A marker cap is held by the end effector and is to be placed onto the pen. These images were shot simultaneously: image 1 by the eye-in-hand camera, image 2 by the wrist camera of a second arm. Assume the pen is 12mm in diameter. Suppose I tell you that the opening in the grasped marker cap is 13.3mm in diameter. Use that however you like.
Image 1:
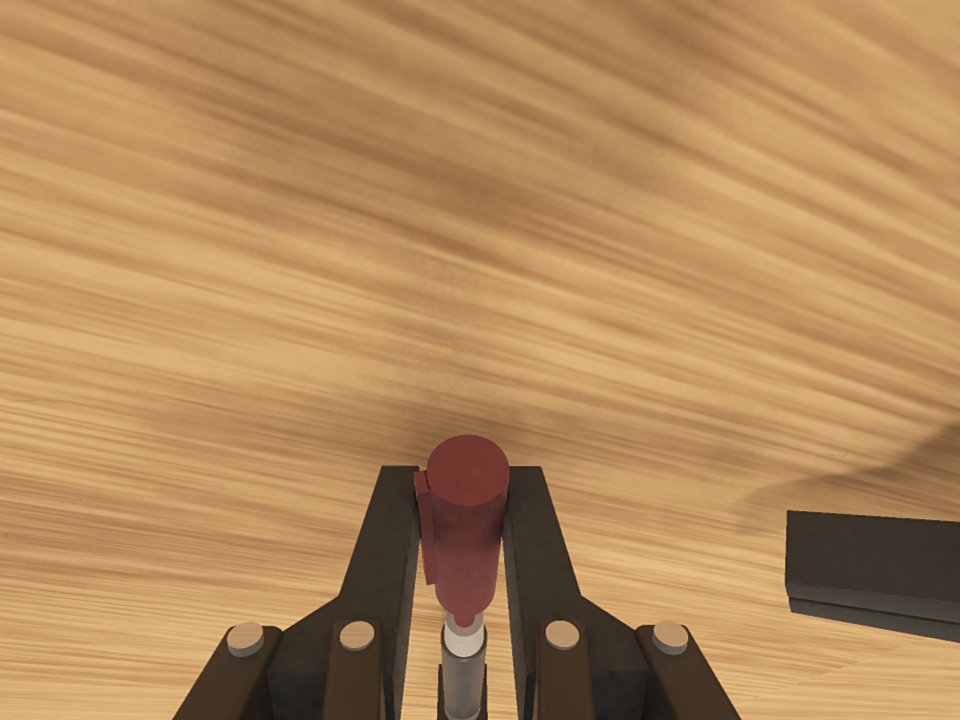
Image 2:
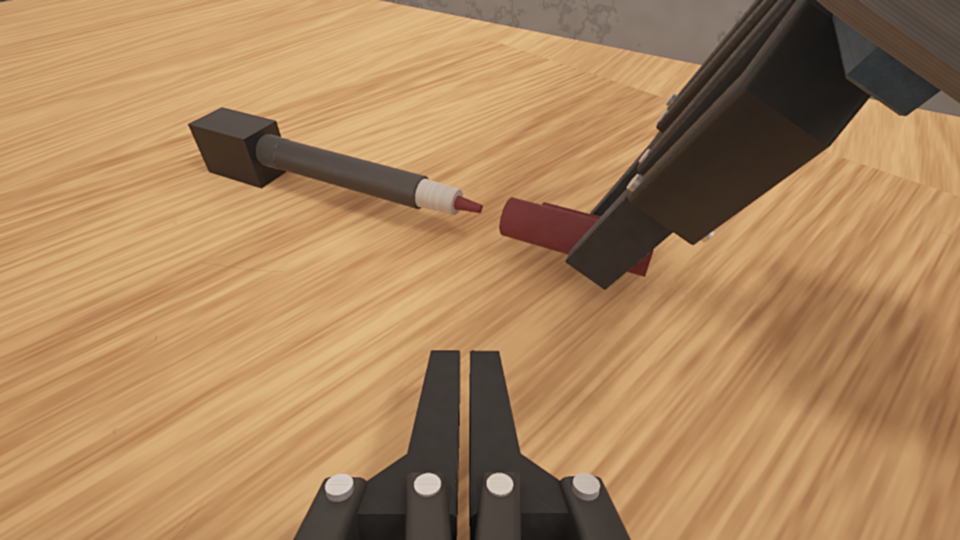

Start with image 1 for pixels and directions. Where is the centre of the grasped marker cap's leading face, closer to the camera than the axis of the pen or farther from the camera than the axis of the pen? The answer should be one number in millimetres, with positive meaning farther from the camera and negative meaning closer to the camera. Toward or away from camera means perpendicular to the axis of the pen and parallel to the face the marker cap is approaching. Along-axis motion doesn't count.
0.0

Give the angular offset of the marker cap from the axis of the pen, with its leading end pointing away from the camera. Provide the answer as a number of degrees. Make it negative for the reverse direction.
0

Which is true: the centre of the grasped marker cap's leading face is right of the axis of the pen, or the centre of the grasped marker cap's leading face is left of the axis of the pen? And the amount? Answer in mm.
0.0 mm

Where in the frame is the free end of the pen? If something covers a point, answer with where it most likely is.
(464, 602)

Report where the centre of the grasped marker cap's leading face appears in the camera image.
(465, 586)

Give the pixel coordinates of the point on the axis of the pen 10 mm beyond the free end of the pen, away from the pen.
(465, 588)

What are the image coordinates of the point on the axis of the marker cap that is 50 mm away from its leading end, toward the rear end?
(467, 486)

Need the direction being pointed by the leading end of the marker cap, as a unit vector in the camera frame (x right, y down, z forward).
[-0.03, 0.67, 0.74]

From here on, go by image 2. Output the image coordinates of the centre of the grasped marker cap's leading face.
(506, 216)

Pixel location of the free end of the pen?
(480, 209)

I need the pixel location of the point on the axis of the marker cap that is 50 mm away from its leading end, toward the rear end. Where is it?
(634, 251)

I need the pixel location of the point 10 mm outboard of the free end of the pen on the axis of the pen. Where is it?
(503, 215)

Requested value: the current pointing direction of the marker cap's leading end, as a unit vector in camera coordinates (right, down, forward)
[-0.90, -0.29, 0.32]

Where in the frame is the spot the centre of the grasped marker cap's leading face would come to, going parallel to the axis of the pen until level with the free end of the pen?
(480, 209)

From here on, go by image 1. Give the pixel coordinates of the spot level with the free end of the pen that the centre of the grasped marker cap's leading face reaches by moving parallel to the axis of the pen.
(464, 602)
